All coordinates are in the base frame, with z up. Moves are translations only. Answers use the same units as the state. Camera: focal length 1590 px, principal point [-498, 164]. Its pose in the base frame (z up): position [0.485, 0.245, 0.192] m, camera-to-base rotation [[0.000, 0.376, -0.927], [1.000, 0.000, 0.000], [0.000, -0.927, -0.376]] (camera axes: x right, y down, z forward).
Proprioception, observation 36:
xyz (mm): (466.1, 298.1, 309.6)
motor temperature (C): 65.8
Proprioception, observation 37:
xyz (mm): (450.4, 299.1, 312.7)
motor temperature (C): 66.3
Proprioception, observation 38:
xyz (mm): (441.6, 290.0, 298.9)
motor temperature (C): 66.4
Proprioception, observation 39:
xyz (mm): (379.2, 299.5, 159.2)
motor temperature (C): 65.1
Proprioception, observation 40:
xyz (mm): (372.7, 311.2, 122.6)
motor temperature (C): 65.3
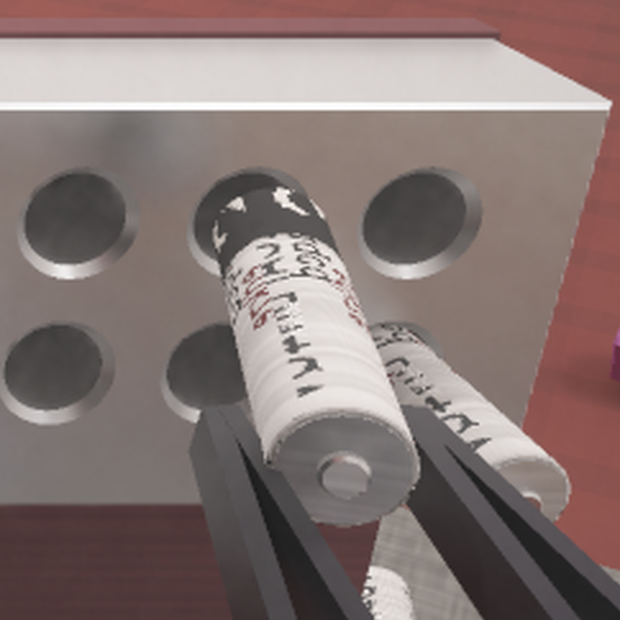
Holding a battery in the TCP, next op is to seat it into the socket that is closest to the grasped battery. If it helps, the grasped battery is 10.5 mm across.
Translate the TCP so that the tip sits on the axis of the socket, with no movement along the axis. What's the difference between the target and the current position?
(0.0, 3.8, -4.1)
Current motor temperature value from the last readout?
65.3 C
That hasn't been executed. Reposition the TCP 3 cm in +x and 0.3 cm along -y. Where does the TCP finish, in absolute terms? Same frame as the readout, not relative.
(402.7, 308.2, 122.6)
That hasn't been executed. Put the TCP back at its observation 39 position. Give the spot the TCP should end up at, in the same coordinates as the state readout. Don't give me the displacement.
(379.2, 299.5, 159.2)
